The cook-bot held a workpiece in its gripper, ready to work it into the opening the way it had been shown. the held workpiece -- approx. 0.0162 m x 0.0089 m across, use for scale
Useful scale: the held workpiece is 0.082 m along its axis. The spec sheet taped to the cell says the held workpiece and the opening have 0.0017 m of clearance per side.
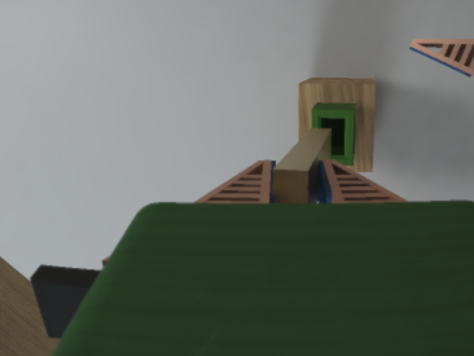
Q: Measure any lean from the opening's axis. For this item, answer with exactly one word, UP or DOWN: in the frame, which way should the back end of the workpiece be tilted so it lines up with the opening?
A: DOWN

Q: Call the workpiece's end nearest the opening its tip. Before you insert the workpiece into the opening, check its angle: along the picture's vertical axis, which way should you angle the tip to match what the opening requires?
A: Up

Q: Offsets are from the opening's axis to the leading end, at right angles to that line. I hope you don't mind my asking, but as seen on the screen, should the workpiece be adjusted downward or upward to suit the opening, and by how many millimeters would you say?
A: Downward, 3.4 mm

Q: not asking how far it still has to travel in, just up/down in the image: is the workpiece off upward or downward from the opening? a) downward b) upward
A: b

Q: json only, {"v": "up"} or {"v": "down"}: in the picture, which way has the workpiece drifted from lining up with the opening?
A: {"v": "up"}

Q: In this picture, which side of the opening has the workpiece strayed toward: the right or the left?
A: It has strayed toward the left.

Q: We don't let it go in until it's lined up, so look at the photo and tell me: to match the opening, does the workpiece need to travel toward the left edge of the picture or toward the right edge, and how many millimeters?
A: Toward the right edge, 2.4 mm
